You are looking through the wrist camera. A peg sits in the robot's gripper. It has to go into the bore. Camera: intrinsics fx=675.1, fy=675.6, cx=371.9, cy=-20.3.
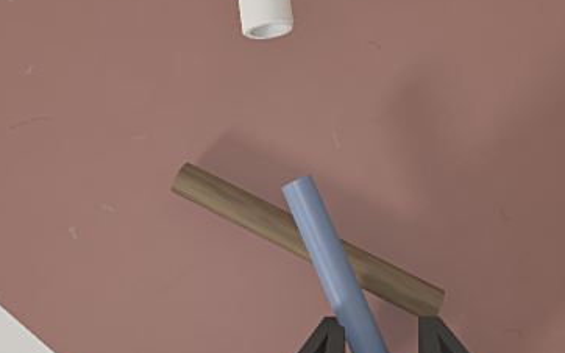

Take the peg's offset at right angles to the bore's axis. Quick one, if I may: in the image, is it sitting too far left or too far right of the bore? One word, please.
right
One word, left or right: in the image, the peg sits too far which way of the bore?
right
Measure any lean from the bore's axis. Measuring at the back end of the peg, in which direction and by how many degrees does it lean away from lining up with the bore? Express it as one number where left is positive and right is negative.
-15°
